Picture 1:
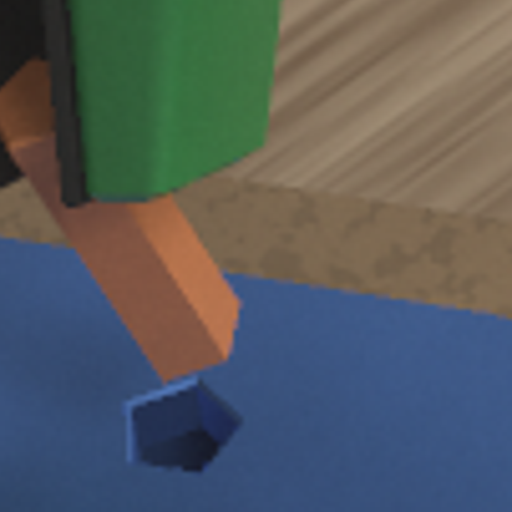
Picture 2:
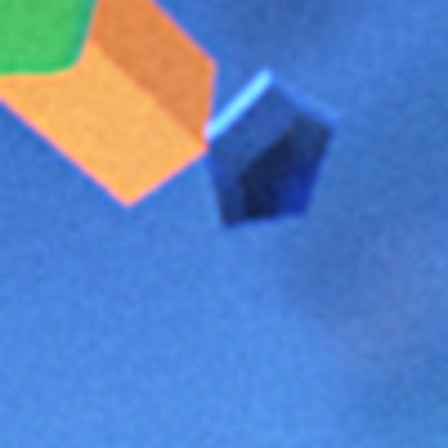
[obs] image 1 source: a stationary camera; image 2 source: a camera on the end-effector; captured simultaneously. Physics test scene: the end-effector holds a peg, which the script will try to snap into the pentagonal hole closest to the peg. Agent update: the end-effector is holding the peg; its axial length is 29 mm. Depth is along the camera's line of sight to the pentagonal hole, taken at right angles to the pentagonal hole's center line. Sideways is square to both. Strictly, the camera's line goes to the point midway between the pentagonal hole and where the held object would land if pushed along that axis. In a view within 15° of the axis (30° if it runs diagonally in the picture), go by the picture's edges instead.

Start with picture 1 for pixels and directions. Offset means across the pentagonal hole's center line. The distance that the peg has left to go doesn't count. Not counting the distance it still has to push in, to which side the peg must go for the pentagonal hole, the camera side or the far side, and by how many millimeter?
To the far side, 2.1 mm.

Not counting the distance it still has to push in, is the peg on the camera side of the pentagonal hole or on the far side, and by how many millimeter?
On the camera side, 2.1 mm.

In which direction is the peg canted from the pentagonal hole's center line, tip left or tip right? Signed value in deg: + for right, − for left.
16

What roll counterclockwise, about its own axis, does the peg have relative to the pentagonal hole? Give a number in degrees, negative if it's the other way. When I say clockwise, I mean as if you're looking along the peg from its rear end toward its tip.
22

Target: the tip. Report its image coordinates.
[192, 338]

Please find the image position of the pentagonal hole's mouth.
[179, 427]

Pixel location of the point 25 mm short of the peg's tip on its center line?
[56, 130]

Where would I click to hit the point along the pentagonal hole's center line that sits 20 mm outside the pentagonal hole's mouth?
[151, 251]

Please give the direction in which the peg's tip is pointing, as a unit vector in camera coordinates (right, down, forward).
[0.29, 0.61, 0.74]

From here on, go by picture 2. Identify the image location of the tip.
[160, 131]

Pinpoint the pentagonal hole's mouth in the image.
[263, 155]

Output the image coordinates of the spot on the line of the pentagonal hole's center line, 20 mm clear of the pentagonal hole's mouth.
[98, 16]

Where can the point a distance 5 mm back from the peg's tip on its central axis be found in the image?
[102, 79]

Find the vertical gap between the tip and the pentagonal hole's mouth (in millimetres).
12.3 mm

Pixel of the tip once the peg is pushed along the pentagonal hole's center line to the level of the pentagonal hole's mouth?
[256, 207]

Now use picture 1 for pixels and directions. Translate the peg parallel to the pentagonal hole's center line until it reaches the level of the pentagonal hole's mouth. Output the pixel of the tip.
[209, 445]
